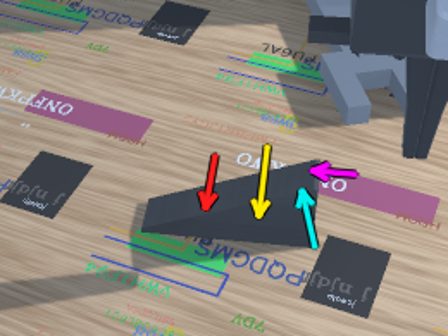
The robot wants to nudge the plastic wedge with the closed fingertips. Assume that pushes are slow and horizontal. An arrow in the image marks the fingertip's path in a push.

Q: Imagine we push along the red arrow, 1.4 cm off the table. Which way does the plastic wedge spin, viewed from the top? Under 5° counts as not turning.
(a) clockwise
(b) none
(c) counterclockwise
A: c
